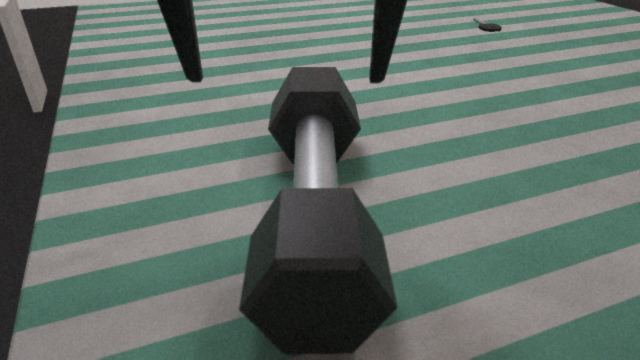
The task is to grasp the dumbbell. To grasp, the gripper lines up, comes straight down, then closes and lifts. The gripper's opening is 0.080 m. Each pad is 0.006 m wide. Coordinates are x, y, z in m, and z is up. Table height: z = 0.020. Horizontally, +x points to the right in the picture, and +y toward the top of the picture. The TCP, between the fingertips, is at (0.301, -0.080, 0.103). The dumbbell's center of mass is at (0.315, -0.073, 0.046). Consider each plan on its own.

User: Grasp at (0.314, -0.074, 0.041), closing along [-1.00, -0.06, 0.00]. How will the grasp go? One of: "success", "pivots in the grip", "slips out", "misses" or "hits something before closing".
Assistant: success

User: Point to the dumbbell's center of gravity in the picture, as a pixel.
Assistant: (315, 173)

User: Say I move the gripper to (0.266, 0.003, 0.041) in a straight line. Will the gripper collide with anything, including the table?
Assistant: Yes
